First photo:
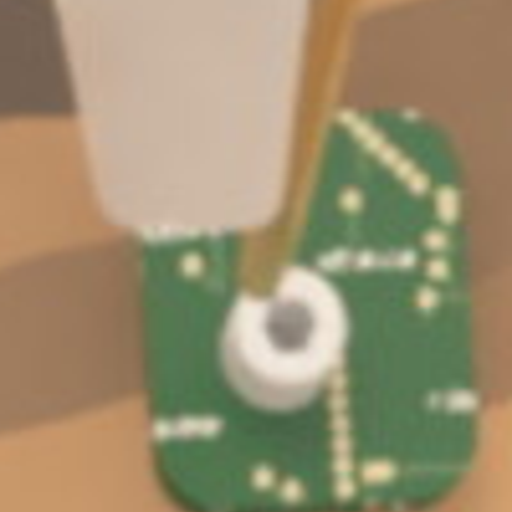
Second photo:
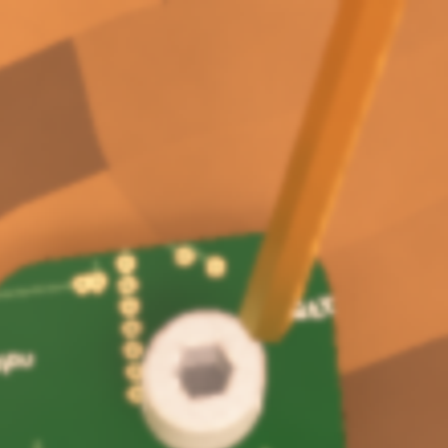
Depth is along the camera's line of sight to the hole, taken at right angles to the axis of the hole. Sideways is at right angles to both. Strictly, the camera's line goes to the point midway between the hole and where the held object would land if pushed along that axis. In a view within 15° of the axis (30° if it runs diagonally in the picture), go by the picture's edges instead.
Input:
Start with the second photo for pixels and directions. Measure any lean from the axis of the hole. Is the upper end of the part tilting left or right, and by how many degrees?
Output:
Right, 6 degrees
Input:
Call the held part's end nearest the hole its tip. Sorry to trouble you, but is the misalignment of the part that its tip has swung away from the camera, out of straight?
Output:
No
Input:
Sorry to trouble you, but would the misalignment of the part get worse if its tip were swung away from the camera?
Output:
No
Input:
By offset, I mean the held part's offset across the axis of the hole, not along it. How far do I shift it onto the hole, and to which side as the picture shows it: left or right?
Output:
3.6 mm to the left
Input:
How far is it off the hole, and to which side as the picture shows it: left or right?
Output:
3.6 mm to the right
